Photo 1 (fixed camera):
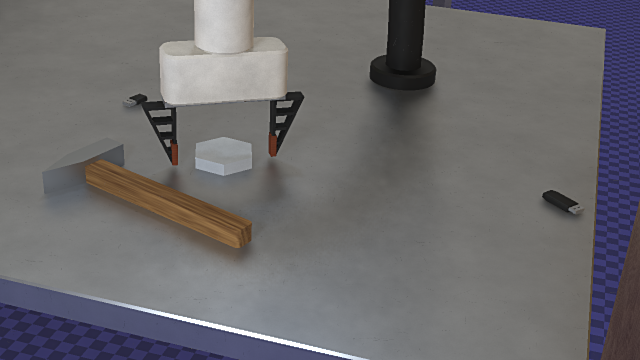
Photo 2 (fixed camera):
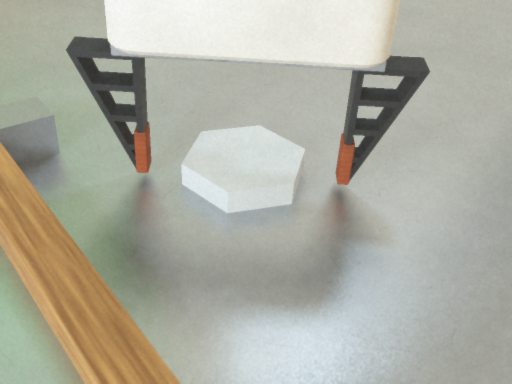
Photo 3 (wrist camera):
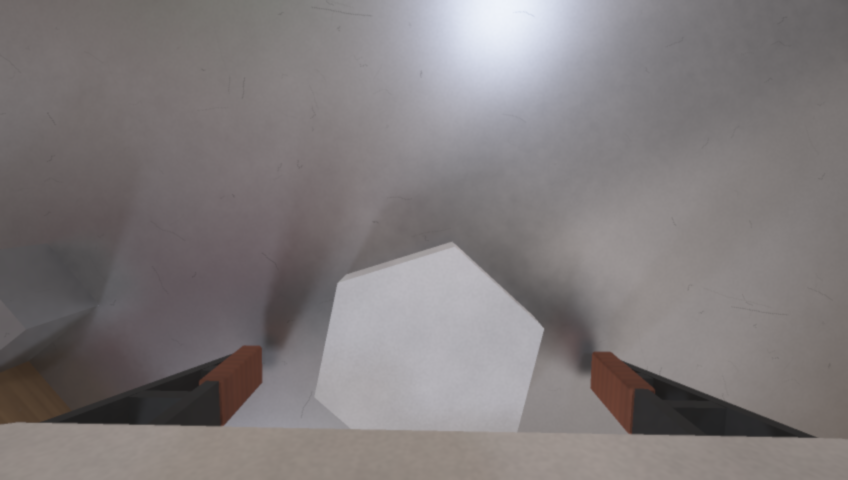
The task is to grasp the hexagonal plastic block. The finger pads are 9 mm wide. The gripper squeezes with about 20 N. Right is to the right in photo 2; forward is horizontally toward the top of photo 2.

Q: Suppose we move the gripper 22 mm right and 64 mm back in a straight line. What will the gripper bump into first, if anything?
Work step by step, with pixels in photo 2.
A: Path of the gripper's tip: [243, 172] to [289, 252]
Height above the table: 5 mm to 5 mm
Nothing is in the way.
Answer: Nothing
